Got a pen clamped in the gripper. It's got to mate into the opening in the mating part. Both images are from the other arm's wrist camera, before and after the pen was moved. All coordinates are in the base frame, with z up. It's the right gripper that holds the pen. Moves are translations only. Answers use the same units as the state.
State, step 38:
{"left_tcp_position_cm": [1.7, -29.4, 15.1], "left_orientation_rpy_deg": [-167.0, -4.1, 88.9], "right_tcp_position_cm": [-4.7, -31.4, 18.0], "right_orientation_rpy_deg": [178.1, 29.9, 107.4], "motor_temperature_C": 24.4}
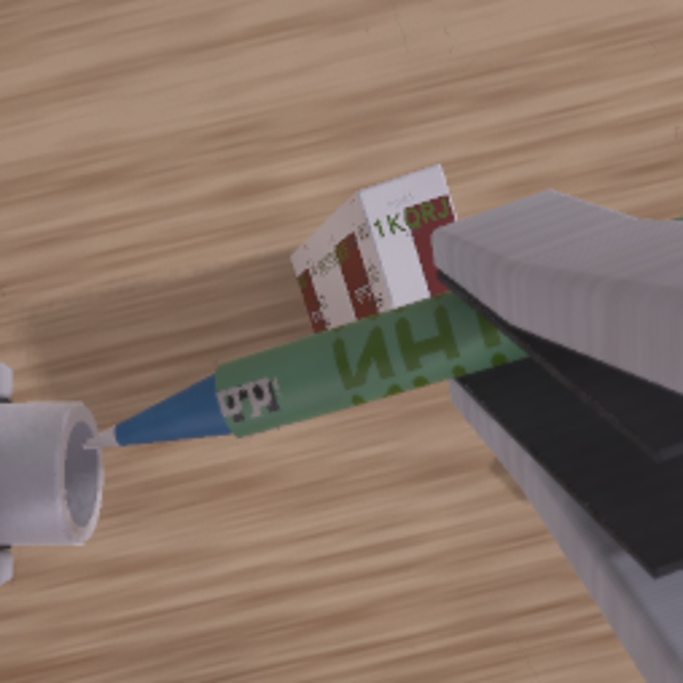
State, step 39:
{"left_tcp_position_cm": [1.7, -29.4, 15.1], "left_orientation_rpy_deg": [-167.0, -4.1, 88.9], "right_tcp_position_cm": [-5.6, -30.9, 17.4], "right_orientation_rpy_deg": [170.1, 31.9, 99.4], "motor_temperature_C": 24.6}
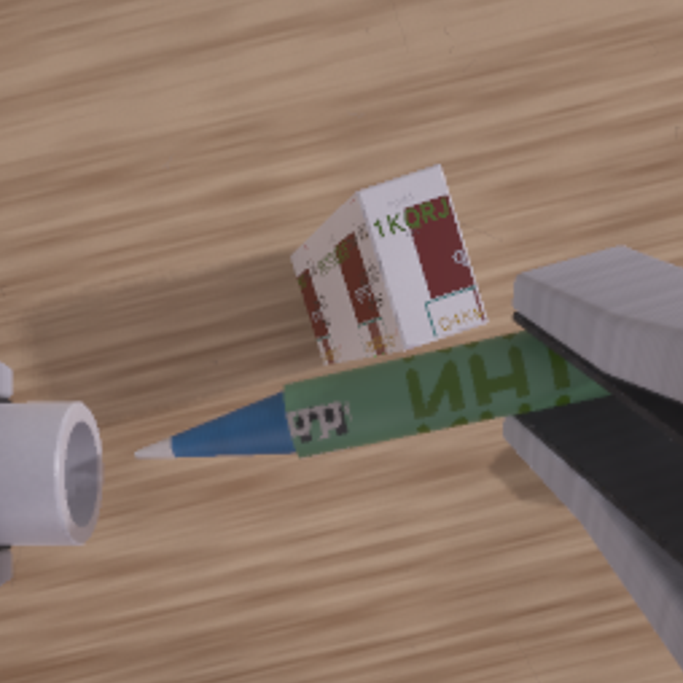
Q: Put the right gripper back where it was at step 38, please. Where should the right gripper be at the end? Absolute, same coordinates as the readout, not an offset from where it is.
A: [-4.7, -31.4, 18.0]
